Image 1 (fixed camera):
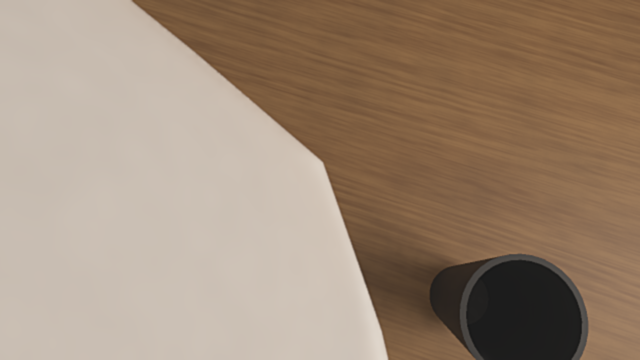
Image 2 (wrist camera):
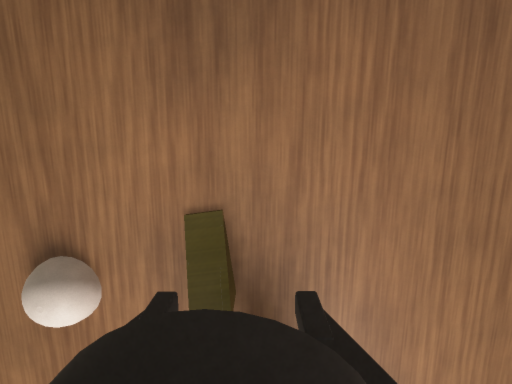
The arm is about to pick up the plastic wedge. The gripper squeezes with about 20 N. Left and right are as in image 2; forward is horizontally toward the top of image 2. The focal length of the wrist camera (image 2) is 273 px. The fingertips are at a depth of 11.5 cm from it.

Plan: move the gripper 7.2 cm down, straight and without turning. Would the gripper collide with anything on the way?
No
